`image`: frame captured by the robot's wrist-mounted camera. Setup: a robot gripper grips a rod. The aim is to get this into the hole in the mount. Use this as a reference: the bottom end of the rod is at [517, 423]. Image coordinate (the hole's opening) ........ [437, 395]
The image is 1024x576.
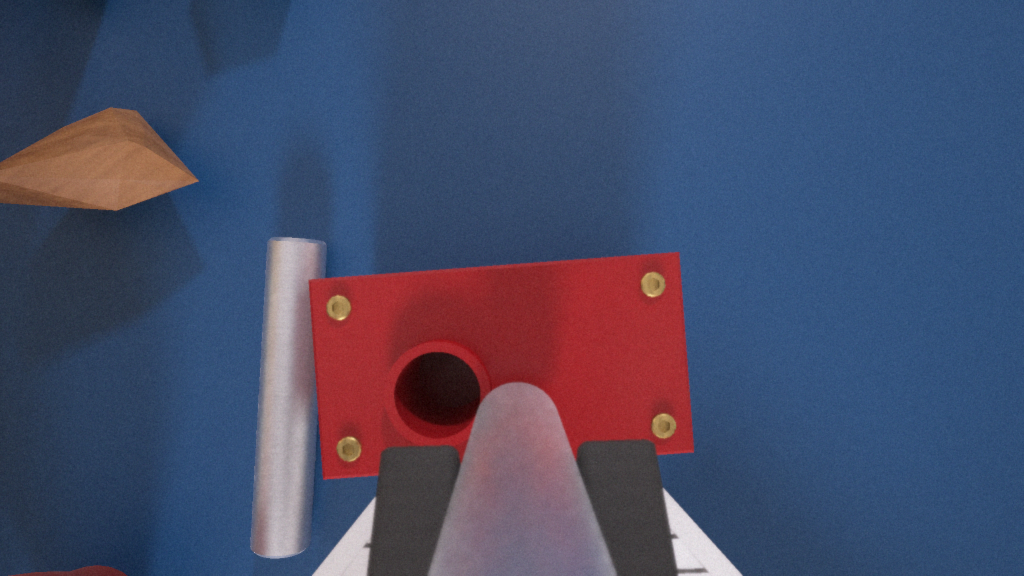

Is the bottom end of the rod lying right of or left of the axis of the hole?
Right

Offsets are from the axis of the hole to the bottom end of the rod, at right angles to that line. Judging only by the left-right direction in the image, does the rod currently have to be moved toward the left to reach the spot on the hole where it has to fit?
Yes

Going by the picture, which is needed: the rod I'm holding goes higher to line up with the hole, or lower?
higher

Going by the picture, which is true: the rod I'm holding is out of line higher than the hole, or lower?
lower

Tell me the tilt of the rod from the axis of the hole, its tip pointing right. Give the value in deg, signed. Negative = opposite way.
0
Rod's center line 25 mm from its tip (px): [518, 462]
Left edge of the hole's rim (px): [394, 395]
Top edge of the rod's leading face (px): [517, 387]

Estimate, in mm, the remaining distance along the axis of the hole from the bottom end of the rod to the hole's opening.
Unclear when looking along the axis: probably 0 to 11 mm. A side view would help.
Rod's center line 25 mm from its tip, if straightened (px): [518, 462]
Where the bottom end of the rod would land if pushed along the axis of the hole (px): [517, 423]
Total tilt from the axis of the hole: 0 deg
